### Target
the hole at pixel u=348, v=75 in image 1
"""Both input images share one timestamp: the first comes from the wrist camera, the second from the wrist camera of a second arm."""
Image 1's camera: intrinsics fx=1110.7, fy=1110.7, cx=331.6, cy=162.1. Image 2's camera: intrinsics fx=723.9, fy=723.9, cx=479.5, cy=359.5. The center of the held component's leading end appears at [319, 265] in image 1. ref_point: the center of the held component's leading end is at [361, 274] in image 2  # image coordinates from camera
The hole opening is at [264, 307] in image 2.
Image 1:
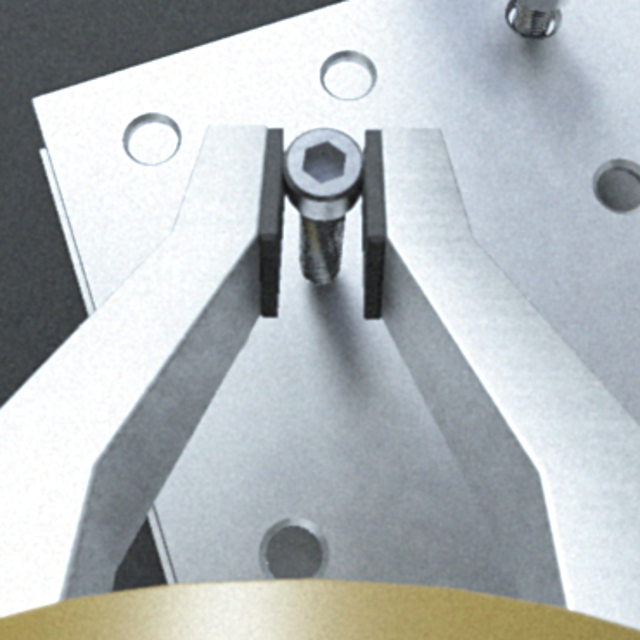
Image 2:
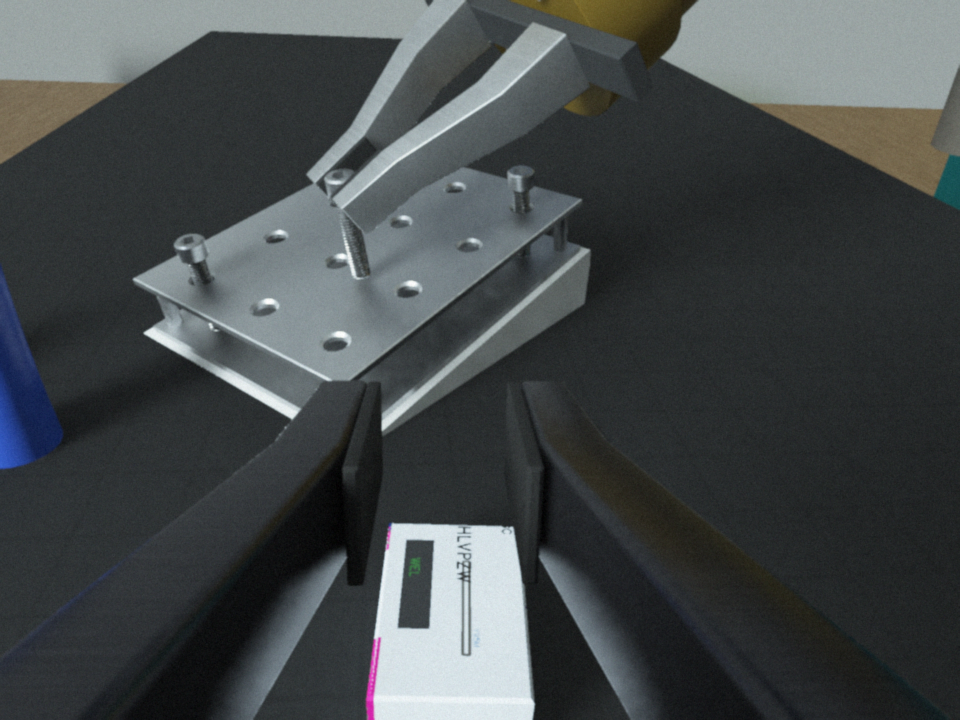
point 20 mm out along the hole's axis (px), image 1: [352, 3]
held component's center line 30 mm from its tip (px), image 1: [323, 175]
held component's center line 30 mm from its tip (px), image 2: [342, 186]
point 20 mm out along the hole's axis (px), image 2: [246, 250]
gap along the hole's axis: 1.9 mm
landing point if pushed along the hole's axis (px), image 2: [362, 279]
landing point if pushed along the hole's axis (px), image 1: [319, 269]

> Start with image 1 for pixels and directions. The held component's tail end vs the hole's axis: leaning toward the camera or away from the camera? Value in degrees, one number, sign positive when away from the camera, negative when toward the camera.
1

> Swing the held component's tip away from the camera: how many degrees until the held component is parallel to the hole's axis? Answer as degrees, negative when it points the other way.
1

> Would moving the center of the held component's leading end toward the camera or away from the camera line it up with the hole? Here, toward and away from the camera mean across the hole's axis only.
away

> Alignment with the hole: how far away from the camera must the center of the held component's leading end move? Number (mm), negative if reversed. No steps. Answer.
31.1

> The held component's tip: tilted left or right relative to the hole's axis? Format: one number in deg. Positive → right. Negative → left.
-1
